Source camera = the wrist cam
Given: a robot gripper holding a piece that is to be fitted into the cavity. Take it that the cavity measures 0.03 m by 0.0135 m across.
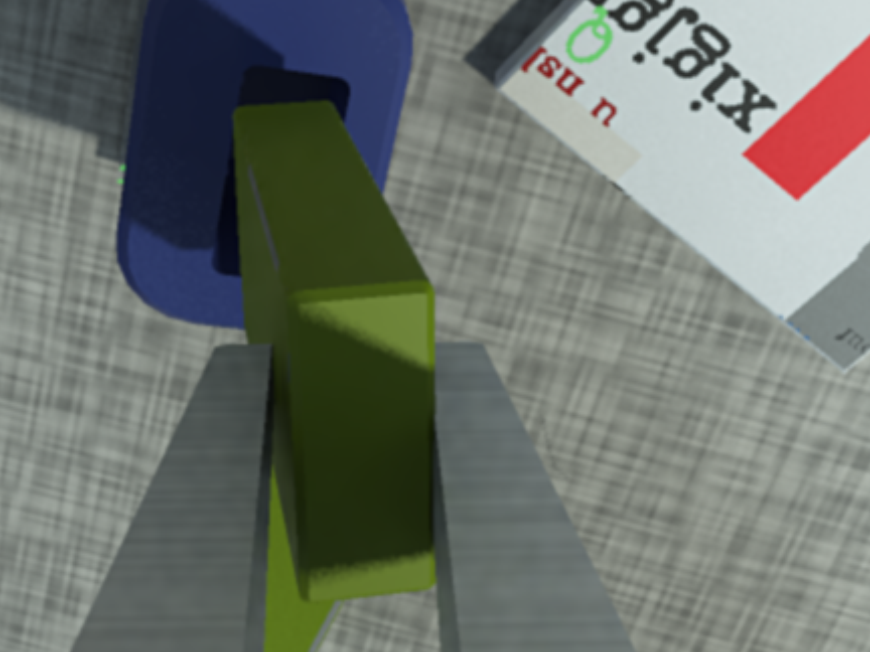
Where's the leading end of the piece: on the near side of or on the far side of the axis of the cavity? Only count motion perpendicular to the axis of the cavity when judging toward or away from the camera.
Near side
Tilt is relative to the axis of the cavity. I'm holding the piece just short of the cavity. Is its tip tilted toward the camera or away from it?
Away from the camera.
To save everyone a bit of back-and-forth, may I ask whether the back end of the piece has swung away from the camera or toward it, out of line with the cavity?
Toward
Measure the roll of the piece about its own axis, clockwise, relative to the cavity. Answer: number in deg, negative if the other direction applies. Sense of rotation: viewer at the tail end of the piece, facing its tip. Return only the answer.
-11
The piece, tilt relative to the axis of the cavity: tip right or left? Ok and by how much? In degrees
Left, 6°
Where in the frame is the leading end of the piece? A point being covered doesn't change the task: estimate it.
[287, 217]
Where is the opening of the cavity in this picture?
[279, 179]
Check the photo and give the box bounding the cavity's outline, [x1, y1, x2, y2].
[209, 62, 353, 286]
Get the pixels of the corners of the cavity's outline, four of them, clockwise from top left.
[243, 62], [353, 79], [311, 286], [209, 273]
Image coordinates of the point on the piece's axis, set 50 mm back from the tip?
[353, 413]
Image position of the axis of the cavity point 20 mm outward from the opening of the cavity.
[280, 260]
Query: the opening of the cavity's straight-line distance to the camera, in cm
18.0 cm
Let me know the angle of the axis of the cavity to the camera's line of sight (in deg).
28°
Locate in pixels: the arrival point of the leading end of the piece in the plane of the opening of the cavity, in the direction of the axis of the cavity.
[286, 170]
